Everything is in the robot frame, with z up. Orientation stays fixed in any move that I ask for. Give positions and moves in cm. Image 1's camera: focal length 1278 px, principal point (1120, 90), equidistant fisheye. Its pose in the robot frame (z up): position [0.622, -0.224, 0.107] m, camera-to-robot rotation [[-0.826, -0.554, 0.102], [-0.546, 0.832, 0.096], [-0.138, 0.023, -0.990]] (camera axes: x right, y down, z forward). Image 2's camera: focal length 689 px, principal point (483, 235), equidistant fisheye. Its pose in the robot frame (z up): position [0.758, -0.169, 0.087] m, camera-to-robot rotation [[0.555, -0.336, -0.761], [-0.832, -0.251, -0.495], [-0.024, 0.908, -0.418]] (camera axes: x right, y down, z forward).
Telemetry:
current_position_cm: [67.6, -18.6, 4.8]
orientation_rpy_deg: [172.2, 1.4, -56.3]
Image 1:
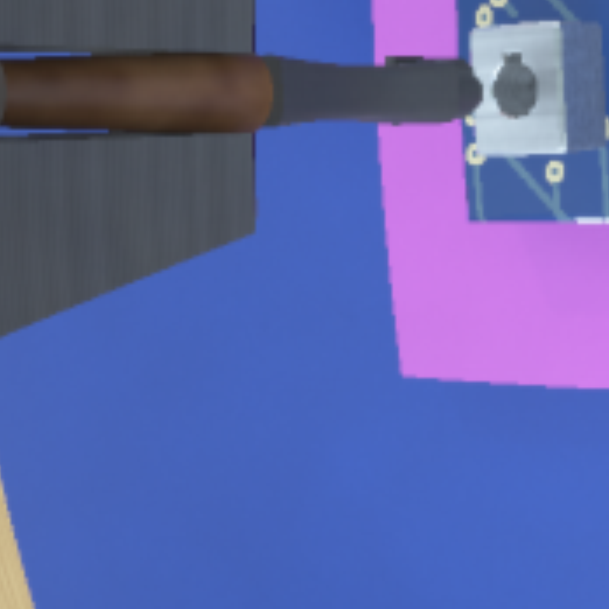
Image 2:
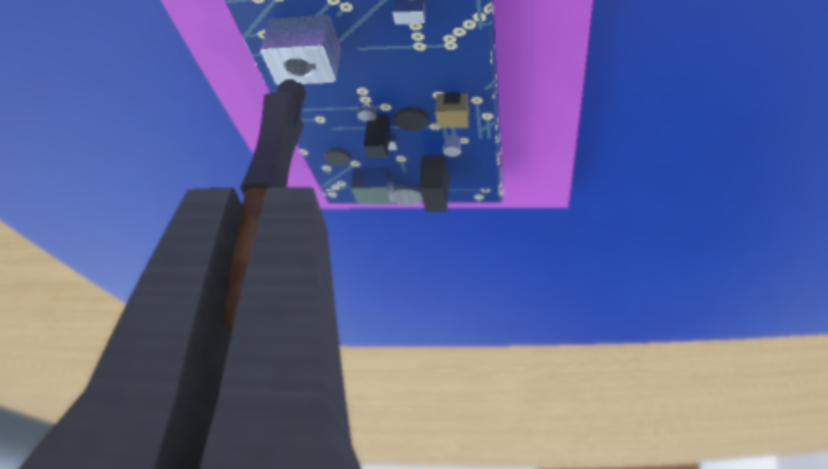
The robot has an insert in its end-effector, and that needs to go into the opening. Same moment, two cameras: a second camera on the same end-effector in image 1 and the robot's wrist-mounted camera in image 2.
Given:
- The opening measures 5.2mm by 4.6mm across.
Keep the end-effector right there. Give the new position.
[67.6, -18.6, 4.8]
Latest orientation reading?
[172.2, 1.4, -56.3]
